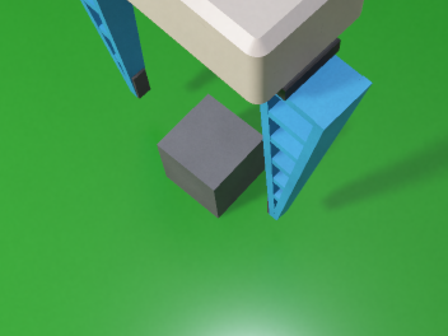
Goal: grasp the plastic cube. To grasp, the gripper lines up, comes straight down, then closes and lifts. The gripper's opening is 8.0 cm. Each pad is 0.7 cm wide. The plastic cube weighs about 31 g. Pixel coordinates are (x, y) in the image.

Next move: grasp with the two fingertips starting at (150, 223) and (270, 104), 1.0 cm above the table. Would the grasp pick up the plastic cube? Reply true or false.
true
